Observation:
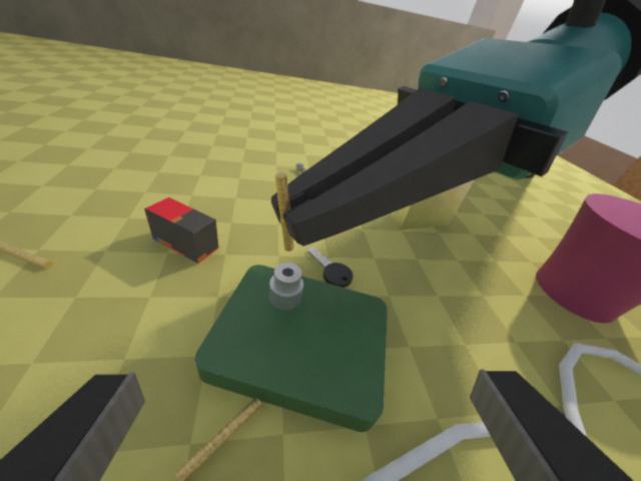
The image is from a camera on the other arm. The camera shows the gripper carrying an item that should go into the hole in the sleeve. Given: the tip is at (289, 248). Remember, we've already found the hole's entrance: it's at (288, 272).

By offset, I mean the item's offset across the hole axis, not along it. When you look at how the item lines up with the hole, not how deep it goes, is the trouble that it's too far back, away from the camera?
No
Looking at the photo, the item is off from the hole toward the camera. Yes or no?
Yes
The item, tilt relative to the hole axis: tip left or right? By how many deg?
right, 10°
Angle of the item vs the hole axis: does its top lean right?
no
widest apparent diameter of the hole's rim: 12 px
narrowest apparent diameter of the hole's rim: 9 px
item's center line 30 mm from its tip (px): (282, 192)
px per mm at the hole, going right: 1.9
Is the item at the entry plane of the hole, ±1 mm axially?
no
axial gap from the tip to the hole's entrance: 20.0 mm
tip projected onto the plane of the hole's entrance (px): (286, 276)
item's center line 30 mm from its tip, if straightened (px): (295, 194)
